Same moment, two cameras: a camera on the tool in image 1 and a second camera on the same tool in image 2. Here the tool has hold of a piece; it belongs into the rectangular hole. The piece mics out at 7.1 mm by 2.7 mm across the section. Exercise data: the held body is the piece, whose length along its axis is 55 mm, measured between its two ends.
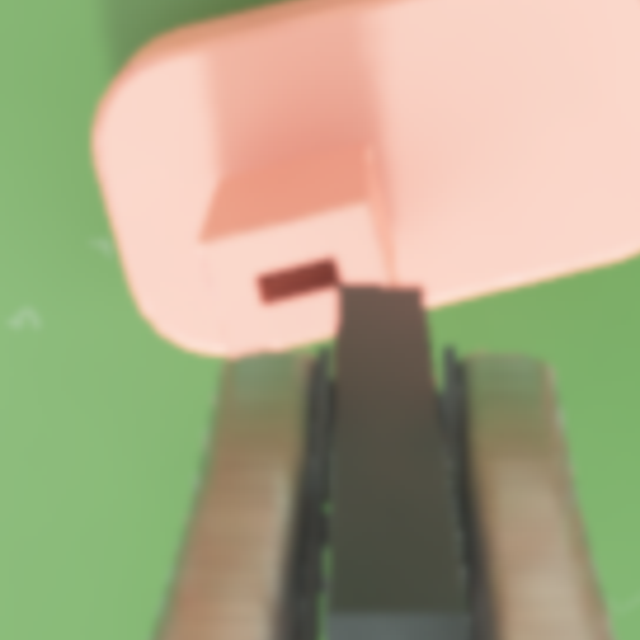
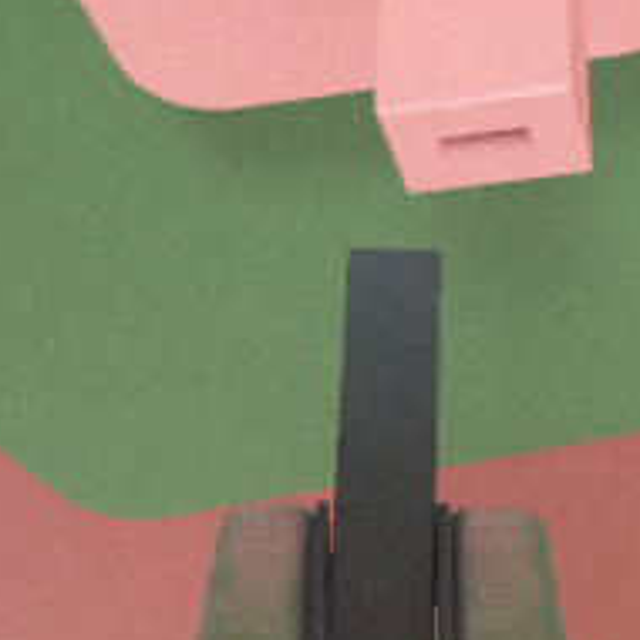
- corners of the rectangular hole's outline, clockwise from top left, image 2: [436, 138], [527, 126], [534, 149], [444, 161]
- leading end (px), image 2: [394, 258]
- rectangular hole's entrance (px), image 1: [298, 281]
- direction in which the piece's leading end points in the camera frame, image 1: [-0.03, -0.16, 0.99]
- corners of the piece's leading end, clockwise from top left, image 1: [336, 283], [424, 283], [423, 315], [336, 315]
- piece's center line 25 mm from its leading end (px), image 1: [385, 413]
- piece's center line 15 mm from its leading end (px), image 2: [388, 430]
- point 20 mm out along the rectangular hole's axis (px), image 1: [289, 358]
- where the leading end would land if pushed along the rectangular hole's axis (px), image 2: [398, 154]
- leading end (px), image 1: [380, 299]
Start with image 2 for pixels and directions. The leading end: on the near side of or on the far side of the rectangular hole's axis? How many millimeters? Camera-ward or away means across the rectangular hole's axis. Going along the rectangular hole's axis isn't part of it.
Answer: 1 mm to the far side
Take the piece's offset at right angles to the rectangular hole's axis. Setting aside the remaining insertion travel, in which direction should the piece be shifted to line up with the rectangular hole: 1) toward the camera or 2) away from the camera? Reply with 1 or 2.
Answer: 1
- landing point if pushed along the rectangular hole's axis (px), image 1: [378, 263]
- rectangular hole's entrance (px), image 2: [485, 144]
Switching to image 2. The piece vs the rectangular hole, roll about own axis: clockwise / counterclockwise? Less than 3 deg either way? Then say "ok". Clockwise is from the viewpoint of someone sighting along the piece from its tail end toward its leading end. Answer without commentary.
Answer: clockwise
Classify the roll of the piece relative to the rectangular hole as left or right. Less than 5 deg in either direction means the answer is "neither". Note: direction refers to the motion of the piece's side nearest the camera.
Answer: right
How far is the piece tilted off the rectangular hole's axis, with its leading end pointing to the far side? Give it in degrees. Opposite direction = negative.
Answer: 0
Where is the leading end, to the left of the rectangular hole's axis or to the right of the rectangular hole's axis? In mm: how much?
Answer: 7 mm left
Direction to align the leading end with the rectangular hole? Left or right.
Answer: right
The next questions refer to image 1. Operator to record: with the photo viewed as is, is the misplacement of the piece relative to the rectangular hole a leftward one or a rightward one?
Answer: Rightward
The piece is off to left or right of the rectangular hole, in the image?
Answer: Right
